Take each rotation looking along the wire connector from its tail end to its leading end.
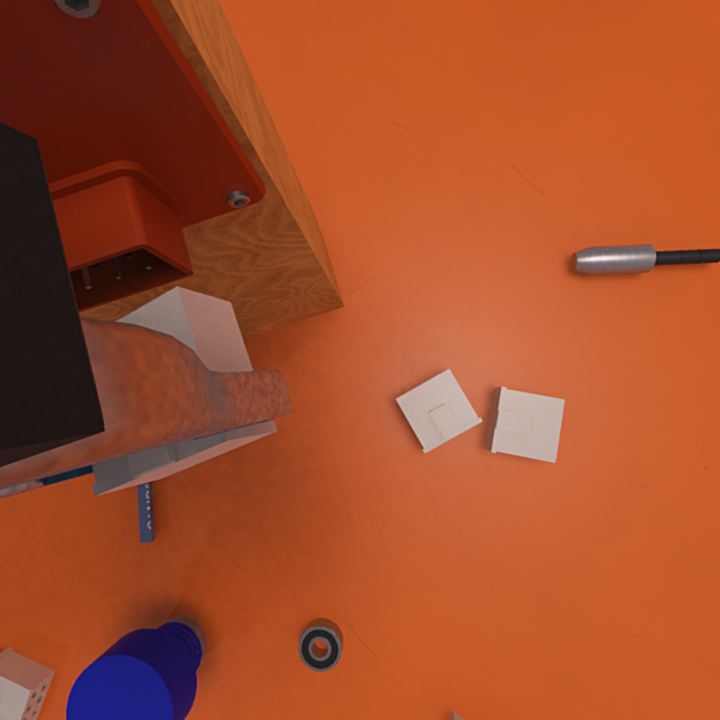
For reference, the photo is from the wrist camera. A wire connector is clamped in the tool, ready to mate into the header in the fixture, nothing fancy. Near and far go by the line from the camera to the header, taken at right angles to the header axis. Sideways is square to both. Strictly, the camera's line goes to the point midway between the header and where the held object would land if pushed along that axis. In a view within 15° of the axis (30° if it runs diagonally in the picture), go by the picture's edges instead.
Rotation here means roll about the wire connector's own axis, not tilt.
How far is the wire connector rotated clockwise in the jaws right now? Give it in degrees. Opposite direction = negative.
0
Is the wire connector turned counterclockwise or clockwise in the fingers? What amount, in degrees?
0 degrees
